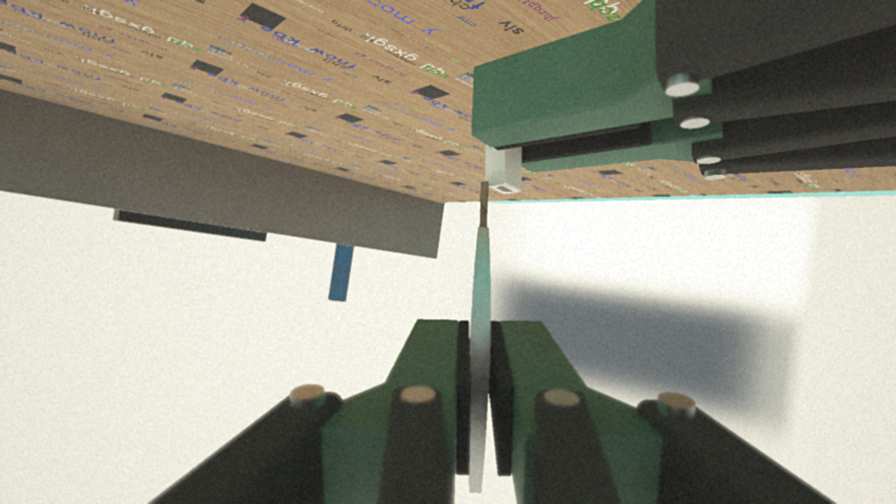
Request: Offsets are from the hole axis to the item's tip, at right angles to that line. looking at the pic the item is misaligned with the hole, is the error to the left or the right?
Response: to the left

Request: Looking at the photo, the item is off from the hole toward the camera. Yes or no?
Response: Yes

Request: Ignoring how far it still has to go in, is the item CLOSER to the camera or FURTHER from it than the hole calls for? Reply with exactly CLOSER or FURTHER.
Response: CLOSER

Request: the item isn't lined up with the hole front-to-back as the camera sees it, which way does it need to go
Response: back, away from the camera

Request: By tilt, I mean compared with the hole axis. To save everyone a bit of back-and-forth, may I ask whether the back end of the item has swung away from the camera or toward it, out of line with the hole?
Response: Toward
